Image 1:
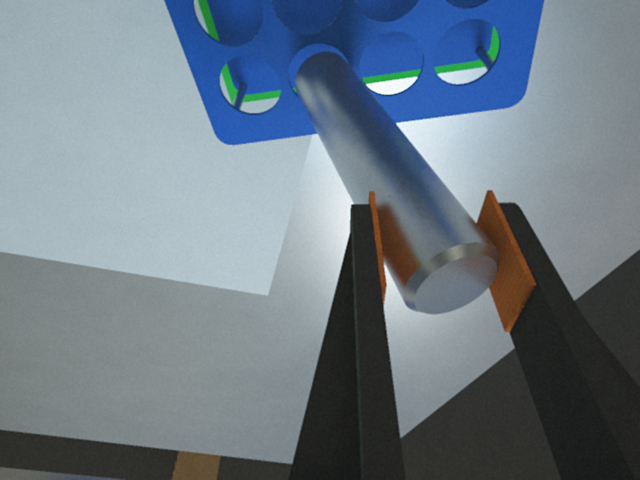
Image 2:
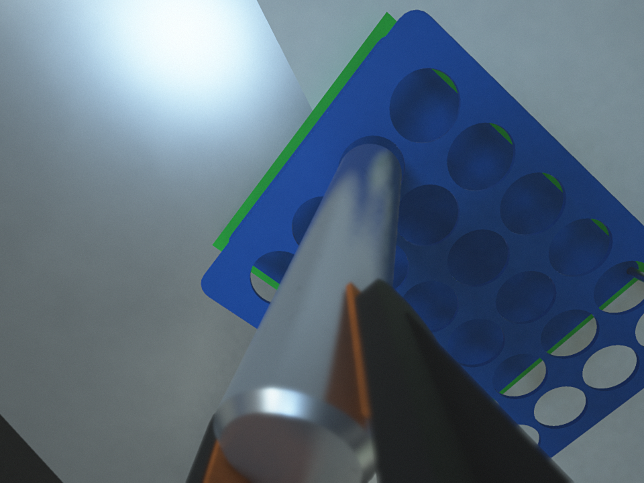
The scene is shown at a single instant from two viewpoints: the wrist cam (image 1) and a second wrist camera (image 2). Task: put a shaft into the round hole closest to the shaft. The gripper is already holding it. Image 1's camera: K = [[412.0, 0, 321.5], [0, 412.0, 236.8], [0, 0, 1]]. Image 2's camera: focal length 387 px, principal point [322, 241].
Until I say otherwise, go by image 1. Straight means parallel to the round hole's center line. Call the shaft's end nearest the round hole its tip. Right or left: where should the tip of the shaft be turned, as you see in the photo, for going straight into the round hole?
right
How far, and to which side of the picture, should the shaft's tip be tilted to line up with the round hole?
16° to the right
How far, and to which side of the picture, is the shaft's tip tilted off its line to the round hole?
16° to the left
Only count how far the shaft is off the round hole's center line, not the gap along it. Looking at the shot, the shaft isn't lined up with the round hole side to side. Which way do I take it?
Left
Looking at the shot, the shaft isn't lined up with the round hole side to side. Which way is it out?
Right
